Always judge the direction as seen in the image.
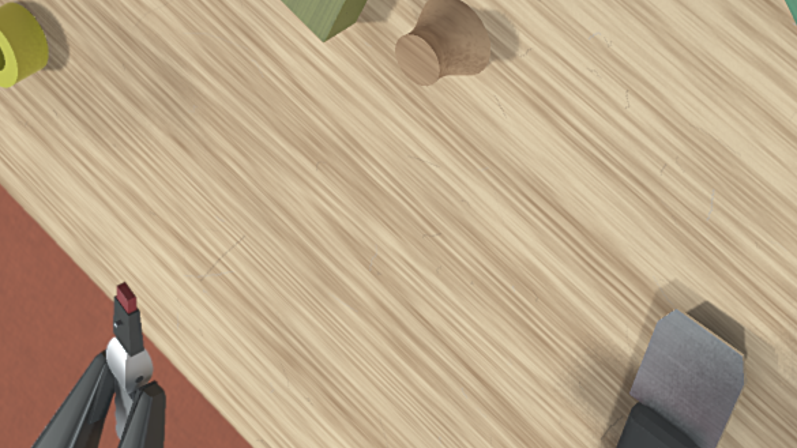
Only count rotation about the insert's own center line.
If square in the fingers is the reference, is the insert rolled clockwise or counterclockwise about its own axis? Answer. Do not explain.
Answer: clockwise
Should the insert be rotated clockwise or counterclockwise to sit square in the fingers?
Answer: counterclockwise
